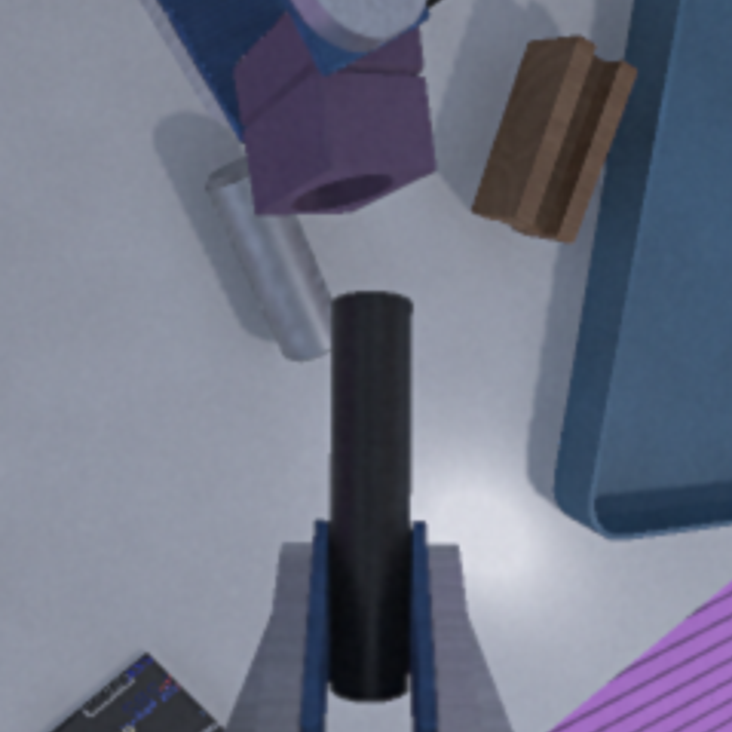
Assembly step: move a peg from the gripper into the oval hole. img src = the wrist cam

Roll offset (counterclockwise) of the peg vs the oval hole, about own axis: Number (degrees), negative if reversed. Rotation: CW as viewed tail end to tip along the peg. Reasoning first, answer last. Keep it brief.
Across its tip, its midline runs from (331, 304) to (412, 304)
Matched to the oval hole, that would run from (335, 300) to (406, 308)
So it's rolled about 30° counterclockwise
Answer: 30

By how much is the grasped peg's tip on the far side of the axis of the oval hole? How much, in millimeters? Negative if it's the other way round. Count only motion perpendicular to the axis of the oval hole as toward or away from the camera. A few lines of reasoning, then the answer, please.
Tip at (371, 304), oval hole at (341, 193)
Gap along the axis ≈ 17.5 mm
Pushed straight in, it lands at (356, 186)
Its miss has a component of 5.7 px toward the camera
Scale that way ≈ 1.44 px/mm
Offset = 5.7 / 1.44 = 4.0 mm
Answer: -4.0

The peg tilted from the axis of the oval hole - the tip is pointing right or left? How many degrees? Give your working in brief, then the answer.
Tip at (371, 304)
50 mm back along its center line: (369, 631)
If it were straight, that would be at (413, 622)
The difference has a component of 44.2 px left
At about 6.38 px/mm, that's 44.2 / 6.38 = 6.9 mm
Its tail end leans asin(6.9 / 50) = 8° that way, so its tip points right
Answer: right, 8 degrees

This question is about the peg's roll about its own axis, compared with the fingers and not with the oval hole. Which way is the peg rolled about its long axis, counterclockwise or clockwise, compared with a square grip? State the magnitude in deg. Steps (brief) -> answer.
Across its tip, its midline runs from (331, 304) to (412, 304)
Square in the fingers, that would run from (331, 304) to (412, 304)
So it's rolled about 0°
Answer: 0 degrees

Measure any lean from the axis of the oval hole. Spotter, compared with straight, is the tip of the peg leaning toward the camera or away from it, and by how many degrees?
Away from the camera, 5°

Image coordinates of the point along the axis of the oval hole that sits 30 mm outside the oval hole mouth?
(367, 388)

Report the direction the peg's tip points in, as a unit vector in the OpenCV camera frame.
[0.01, -1.00, -0.04]
